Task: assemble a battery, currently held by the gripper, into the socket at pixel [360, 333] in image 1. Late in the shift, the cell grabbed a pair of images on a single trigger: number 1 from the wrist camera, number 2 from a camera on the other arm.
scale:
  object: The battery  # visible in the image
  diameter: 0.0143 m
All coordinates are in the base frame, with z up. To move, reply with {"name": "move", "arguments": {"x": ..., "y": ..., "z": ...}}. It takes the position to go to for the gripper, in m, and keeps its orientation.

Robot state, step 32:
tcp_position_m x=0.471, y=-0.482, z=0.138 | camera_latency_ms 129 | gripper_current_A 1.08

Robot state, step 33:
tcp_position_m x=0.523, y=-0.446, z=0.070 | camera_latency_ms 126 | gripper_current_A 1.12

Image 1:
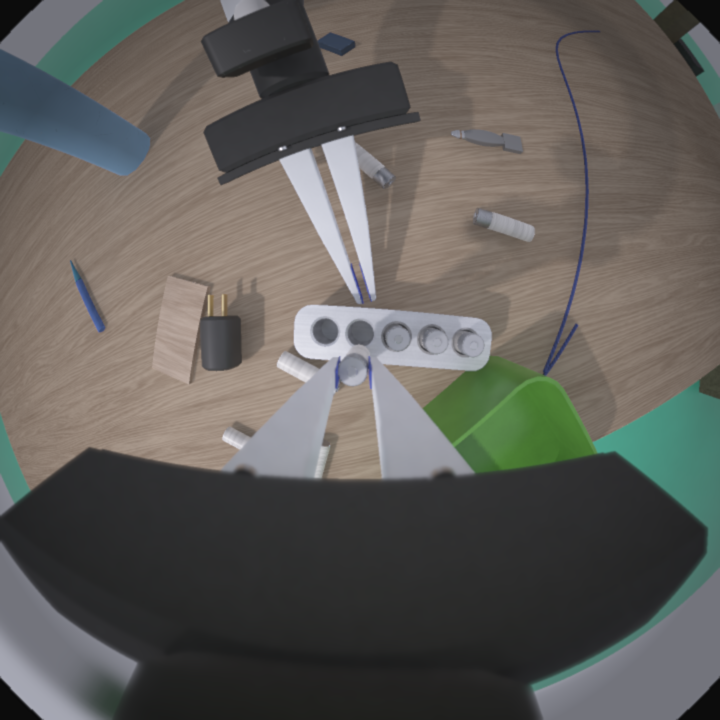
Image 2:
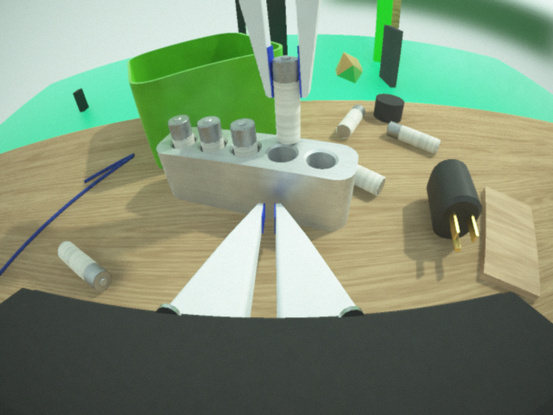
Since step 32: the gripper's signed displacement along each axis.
x=0.052, y=0.036, z=-0.068

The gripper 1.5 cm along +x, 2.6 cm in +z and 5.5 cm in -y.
{"name": "move", "arguments": {"x": 0.538, "y": -0.501, "z": 0.096}}
